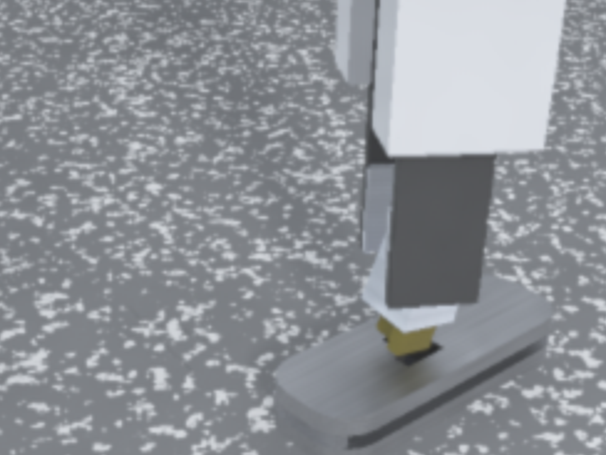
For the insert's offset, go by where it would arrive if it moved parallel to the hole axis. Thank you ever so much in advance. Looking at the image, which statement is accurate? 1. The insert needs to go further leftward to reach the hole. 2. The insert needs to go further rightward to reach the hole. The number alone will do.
2

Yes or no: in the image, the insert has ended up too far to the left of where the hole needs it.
Yes

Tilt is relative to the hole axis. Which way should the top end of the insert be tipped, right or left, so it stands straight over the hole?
It should be tipped left.

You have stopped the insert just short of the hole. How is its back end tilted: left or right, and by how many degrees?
Right, 13.9°

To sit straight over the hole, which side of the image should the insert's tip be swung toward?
Right

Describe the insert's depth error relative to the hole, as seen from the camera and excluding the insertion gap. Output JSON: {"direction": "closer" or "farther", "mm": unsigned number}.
{"direction": "closer", "mm": 4}

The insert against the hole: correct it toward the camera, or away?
away
